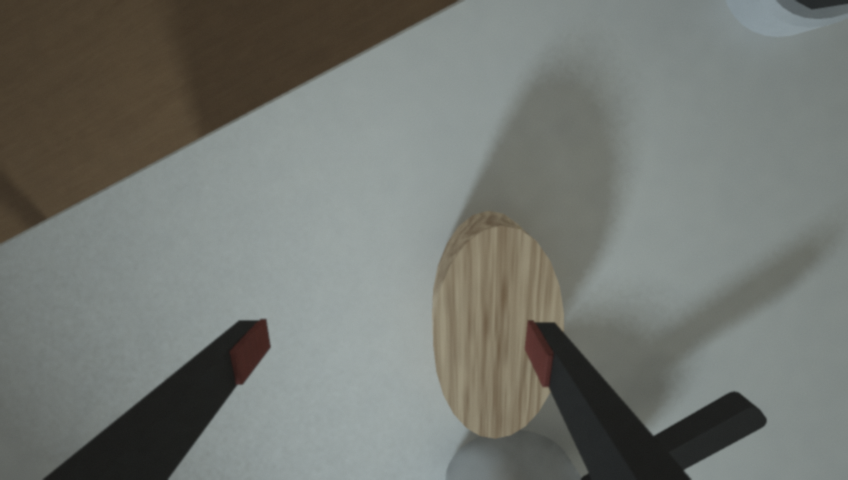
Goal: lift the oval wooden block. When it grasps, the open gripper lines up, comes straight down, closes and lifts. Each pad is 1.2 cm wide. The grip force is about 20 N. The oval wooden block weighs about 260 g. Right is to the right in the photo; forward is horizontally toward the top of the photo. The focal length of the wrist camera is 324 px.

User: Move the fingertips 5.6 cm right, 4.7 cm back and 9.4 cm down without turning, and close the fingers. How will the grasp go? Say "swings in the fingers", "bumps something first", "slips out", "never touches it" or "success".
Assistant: success

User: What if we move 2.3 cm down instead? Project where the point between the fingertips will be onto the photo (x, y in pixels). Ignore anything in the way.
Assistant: (401, 302)

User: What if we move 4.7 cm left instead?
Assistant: (263, 332)
